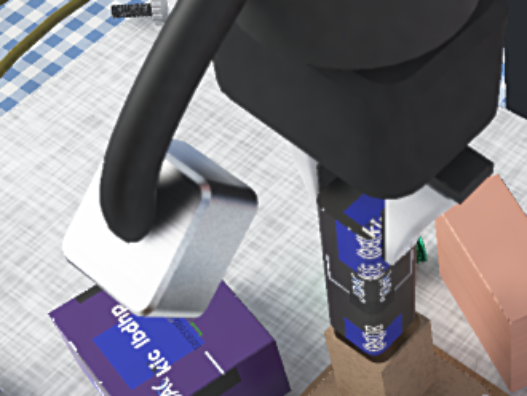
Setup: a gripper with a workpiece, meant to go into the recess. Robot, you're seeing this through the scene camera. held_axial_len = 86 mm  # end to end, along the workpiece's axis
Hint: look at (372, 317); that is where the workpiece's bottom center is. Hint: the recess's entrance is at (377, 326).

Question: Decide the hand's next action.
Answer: Swing the workpiece's top 4° left and 4° away from the camera, pivoting on its bottom. Shift the workpiece 1.2 mm right and 1.0 mm away from the camera. Then slide it straight in.
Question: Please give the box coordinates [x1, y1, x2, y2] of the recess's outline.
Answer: [327, 285, 426, 368]
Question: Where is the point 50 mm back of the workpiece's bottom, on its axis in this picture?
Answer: (369, 252)
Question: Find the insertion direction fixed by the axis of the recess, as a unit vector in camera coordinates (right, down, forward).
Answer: [-0.02, 0.57, 0.82]
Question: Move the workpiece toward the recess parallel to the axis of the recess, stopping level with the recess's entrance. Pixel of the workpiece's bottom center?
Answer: (374, 328)
